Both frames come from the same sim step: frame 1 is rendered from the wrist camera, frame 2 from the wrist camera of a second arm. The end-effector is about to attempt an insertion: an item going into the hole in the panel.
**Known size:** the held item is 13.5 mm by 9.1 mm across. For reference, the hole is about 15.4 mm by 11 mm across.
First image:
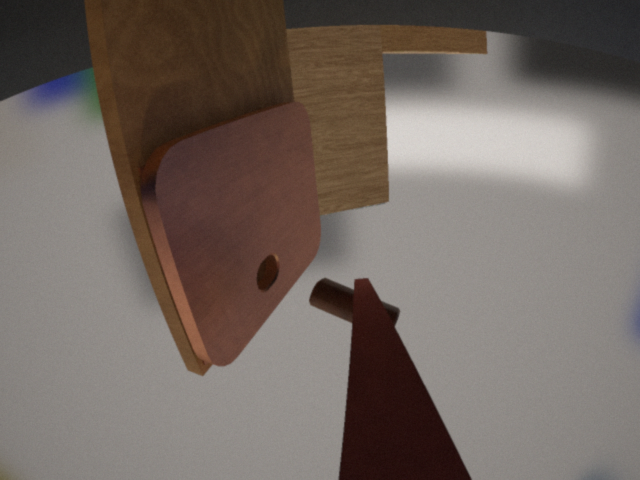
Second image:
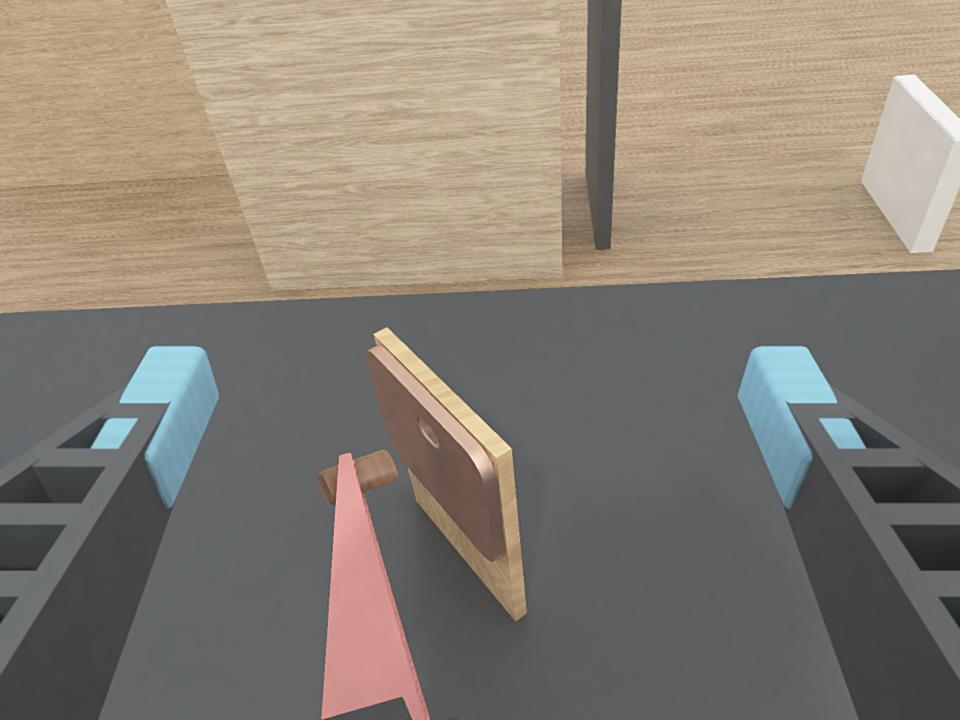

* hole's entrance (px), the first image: (268, 272)
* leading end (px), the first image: (316, 290)
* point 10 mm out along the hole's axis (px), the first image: (292, 276)
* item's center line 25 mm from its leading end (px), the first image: (385, 319)
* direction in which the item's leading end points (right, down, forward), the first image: [-0.90, -0.36, 0.24]
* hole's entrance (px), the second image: (427, 432)
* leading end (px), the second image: (390, 464)
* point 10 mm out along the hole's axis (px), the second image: (407, 444)
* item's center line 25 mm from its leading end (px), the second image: (333, 485)
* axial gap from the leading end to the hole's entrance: 21.1 mm
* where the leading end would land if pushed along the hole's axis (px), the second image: (434, 438)
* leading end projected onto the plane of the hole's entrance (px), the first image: (262, 281)
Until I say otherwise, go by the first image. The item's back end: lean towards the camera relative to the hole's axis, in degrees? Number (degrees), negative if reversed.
-10
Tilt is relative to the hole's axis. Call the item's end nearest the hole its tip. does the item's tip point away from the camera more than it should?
no
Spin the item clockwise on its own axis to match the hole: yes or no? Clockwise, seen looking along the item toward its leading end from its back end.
no
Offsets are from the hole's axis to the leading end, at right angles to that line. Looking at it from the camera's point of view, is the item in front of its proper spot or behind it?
front
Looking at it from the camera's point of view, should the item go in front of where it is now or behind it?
behind
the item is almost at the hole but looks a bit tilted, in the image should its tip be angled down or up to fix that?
its tip should be angled down.
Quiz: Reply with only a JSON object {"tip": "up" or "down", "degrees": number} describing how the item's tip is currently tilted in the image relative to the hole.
{"tip": "up", "degrees": 14}
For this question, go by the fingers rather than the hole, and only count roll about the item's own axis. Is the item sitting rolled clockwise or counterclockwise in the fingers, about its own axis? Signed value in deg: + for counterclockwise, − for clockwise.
-24
